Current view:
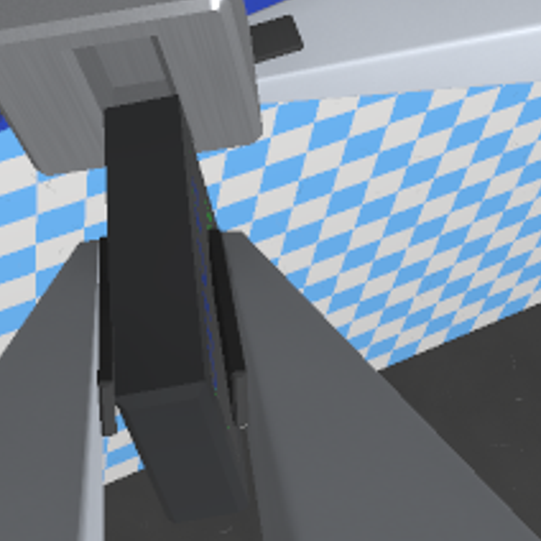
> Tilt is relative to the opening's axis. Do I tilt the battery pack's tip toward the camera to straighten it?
Yes.
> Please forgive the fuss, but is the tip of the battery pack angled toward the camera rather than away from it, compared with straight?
No
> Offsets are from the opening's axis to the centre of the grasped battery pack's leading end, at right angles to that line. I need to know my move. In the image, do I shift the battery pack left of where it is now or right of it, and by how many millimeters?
Left of it, 4.2 mm
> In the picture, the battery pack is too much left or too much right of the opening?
Too much right
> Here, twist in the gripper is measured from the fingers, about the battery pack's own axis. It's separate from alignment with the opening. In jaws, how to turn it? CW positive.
+10.4°
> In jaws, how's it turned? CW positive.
-10.4°
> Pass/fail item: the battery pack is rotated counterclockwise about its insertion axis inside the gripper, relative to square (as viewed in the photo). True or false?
True
